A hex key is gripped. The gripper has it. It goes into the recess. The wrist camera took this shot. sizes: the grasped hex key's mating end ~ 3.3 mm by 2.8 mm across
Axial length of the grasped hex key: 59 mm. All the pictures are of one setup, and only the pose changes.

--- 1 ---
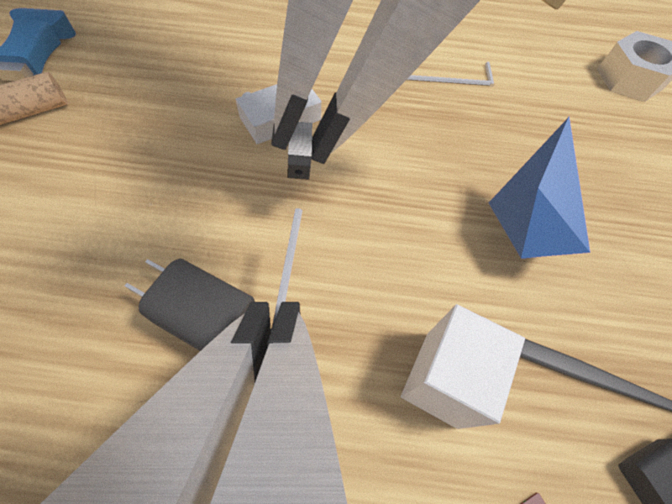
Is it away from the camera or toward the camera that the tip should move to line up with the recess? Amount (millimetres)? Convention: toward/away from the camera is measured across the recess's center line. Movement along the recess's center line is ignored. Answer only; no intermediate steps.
1.1 mm away

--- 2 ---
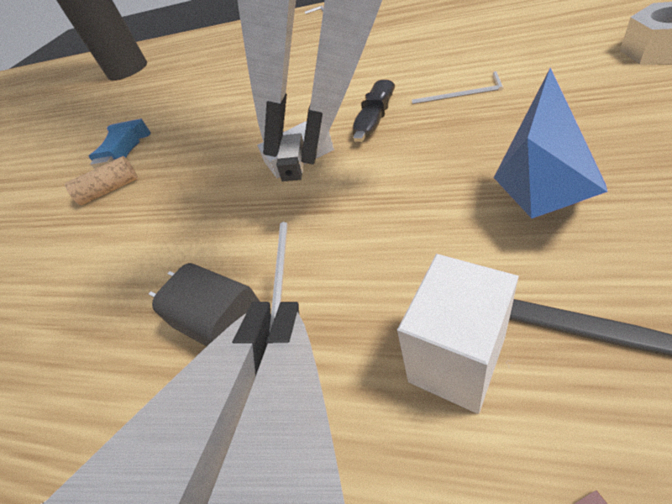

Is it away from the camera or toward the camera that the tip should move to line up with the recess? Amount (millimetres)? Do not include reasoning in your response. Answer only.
3.7 mm toward

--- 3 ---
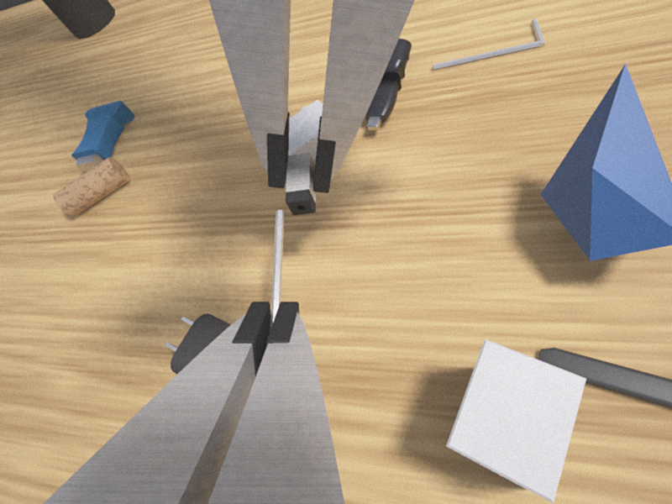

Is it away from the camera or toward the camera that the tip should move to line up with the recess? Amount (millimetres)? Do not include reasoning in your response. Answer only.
3.2 mm toward

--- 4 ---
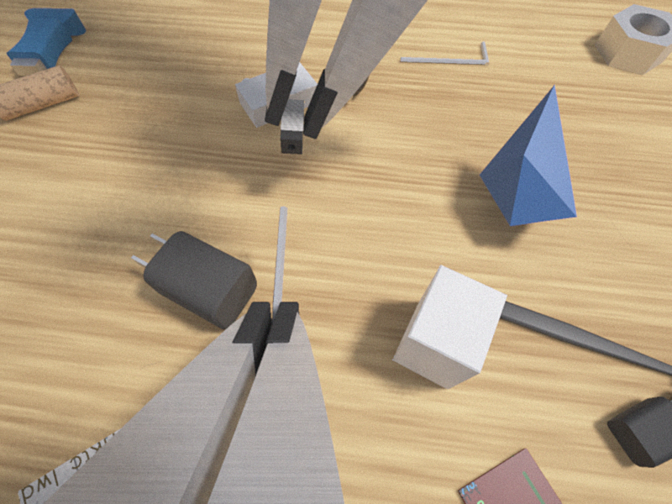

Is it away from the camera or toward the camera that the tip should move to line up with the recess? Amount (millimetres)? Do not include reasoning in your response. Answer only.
3.5 mm away
